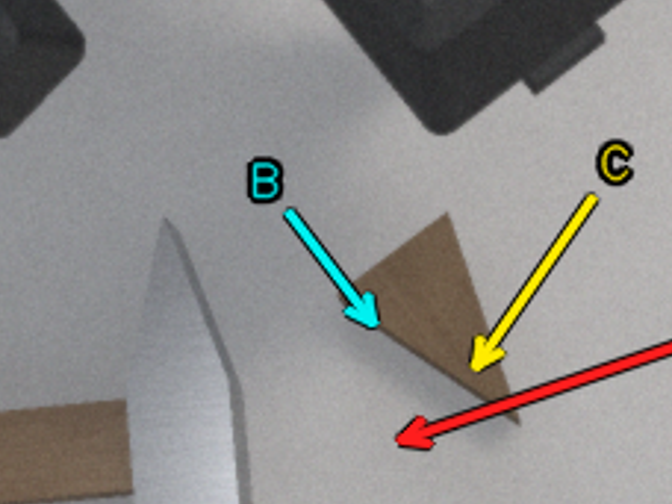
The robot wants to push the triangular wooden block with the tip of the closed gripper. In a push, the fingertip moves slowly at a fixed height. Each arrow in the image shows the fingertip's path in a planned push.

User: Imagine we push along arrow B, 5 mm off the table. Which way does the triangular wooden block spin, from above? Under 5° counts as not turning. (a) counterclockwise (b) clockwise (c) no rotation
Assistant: a

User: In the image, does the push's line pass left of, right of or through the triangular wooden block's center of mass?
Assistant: Left of it

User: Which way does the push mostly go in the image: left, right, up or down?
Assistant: down

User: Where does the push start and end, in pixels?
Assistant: From (289, 213) to (372, 322)
